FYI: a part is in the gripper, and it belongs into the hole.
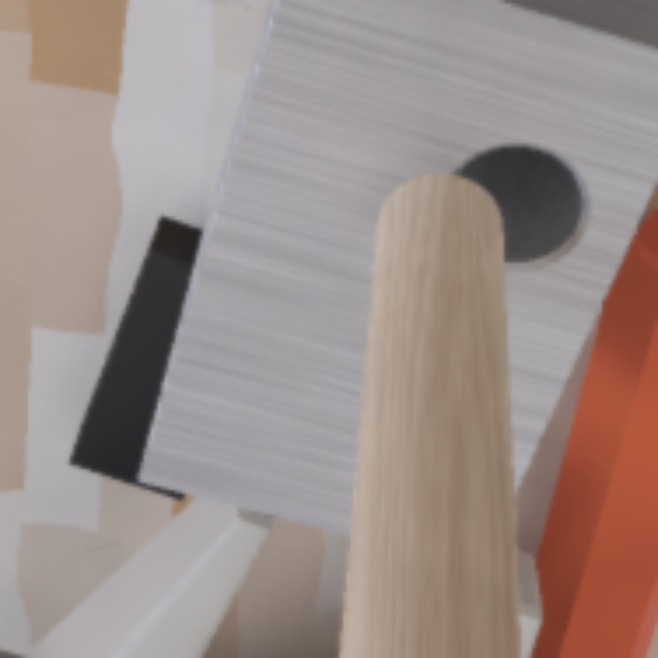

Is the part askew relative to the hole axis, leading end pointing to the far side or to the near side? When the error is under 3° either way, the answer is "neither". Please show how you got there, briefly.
If it were straight, the part would be seen about 31° from end-on
It's seen about 31° from end-on
Its tail end leans 31 - 31 = 0°
So: neither

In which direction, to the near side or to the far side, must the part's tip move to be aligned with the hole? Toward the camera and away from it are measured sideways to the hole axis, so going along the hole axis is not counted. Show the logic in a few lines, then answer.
Leading end at (439,228), hole at (514,209)
Gap along the axis ≈ 0.2 mm
Pushed straight in, it lands at (439,227)
Its miss has a component of 16.7 px to the far side
Scale that way ≈ 7.56 px/mm
Offset = 16.7 / 7.56 = 2.2 mm
So: near side
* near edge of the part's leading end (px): (438,173)
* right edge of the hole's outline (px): (582,208)
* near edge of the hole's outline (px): (514,150)
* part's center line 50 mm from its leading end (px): (433,522)
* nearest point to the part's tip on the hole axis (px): (515,210)
